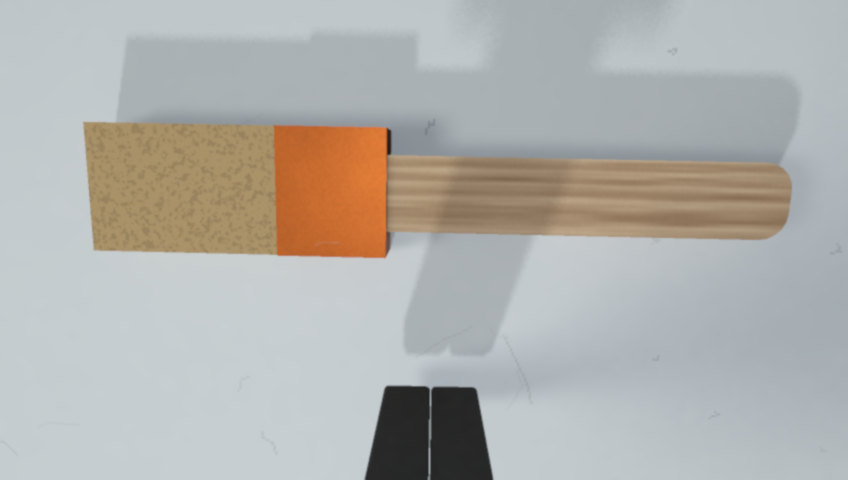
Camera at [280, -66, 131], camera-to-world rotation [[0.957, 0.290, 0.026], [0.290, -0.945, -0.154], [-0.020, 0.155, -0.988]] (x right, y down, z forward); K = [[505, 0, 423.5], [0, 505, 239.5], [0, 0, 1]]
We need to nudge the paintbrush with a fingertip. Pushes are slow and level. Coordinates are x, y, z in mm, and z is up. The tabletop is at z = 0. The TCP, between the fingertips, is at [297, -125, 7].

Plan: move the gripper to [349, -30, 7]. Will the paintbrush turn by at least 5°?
Yes.
